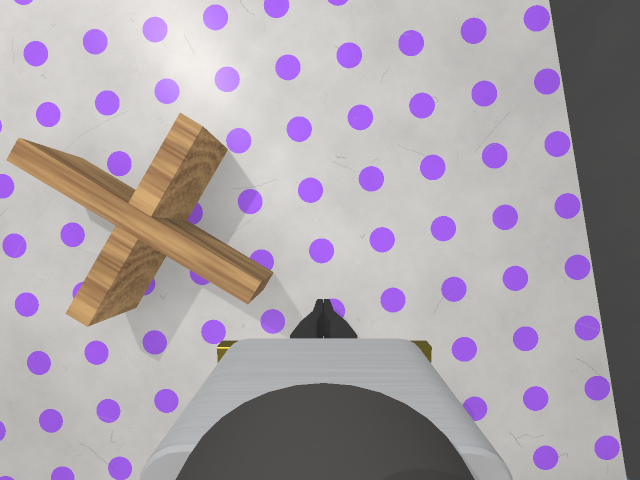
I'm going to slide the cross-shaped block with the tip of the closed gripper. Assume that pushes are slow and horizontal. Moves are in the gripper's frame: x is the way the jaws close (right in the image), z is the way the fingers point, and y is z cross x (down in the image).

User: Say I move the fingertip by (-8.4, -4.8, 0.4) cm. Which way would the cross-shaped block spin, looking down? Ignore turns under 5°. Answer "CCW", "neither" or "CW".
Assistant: neither
